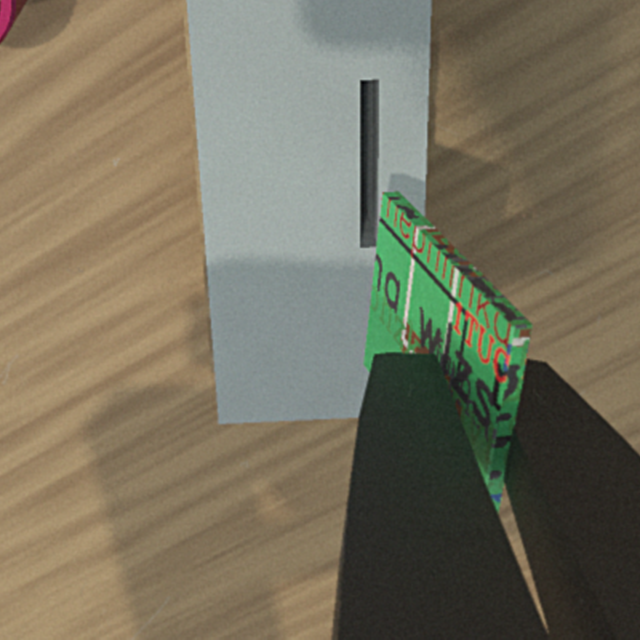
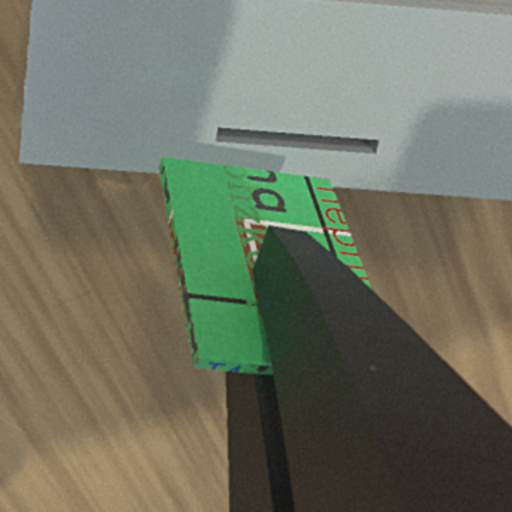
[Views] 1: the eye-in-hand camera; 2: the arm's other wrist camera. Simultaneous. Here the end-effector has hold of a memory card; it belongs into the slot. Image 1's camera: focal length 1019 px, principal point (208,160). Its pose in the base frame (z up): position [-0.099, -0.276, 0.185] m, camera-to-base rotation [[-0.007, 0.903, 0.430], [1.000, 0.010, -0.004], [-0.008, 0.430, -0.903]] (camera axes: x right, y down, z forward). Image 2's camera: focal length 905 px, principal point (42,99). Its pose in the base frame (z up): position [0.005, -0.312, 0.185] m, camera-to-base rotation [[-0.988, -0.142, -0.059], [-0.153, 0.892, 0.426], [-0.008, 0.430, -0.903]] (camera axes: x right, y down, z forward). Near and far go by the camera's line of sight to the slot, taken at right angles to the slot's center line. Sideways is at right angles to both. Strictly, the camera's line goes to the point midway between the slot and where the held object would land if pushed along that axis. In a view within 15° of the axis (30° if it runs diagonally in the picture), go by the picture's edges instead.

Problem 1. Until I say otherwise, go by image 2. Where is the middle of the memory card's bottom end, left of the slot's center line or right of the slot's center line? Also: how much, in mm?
left, 8.6 mm

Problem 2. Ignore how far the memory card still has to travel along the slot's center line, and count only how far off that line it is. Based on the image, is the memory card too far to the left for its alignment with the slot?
Yes

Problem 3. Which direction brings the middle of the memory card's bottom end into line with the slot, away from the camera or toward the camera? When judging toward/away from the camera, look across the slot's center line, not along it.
away

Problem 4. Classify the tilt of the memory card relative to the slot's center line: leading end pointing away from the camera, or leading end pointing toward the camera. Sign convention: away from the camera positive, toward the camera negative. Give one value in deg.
-12.9

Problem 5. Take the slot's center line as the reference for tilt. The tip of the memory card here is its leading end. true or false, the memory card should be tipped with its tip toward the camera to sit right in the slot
false

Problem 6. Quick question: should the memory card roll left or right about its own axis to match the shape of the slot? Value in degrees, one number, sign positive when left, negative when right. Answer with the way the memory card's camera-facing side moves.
6.5
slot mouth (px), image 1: (369,166)
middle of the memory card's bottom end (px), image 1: (380,279)
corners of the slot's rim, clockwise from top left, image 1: (360,80), (379,79), (378,247), (360,248)
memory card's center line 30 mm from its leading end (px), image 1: (494,422)
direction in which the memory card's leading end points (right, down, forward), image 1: [-0.22, -0.36, 0.91]
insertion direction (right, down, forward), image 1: [0.01, -0.43, 0.90]
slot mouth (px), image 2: (297,140)
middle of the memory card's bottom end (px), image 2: (244,172)
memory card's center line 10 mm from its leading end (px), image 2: (259,226)
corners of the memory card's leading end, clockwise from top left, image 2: (162,155), (329,178), (323,188), (158,166)
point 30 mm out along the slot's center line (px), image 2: (359,259)
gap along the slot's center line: 11.2 mm
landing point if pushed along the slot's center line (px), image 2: (229,134)
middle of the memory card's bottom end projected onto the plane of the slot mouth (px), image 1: (368,235)

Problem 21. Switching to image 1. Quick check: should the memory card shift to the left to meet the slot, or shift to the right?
It should shift to the right.

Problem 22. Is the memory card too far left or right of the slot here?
left

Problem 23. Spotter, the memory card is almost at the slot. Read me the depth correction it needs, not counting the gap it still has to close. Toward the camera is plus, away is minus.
+9.8 mm

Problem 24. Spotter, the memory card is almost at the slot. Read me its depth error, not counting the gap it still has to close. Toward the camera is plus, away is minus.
-9.8 mm
